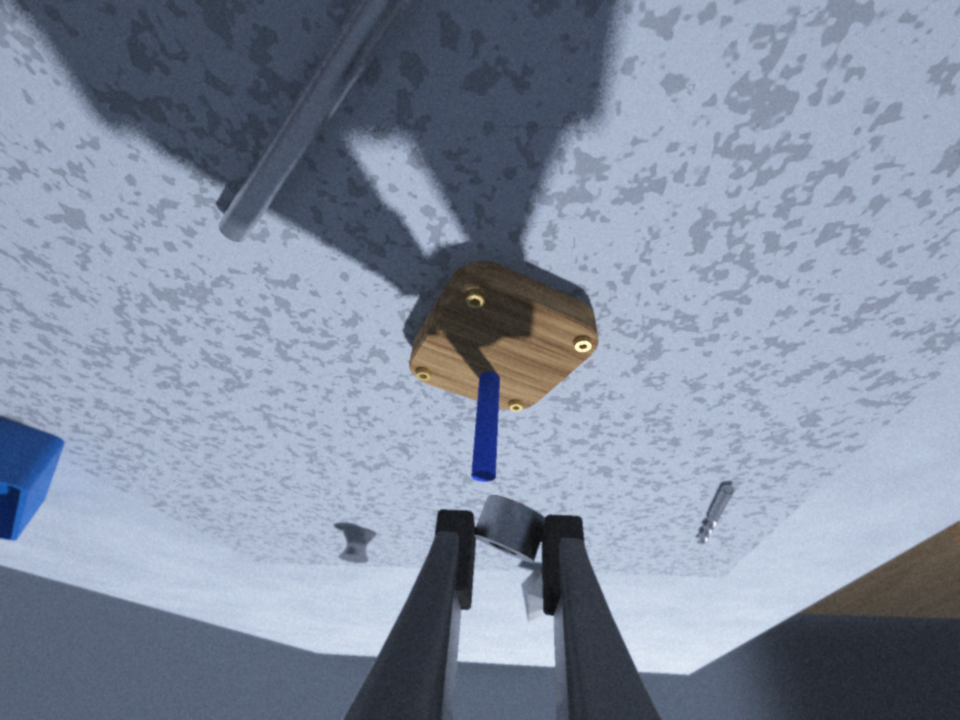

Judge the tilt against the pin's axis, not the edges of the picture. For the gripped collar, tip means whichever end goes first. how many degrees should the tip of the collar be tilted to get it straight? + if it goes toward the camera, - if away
-10°

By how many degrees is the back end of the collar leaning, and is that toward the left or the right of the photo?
19°, toward the left.

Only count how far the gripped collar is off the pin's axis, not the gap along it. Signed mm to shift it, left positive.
8.4 mm

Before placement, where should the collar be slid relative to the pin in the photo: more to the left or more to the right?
It should be slid more to the left.

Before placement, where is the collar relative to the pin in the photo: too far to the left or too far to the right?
It's too far to the right.
